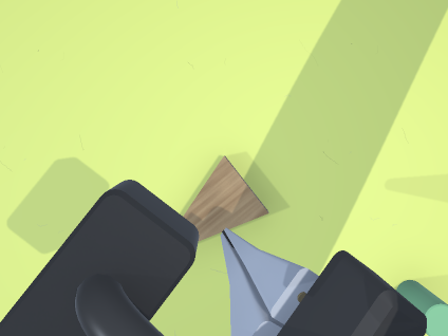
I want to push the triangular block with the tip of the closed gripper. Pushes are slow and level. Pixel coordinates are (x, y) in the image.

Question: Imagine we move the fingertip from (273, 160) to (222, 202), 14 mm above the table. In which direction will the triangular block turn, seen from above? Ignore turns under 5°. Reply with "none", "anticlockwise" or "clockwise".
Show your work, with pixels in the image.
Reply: In the image, it goes mostly left.
The center of mass is at (216, 207).
The push's line passes through the center of mass.
Pushing left, through the center of mass, slides it with almost no turn.
Answer: none
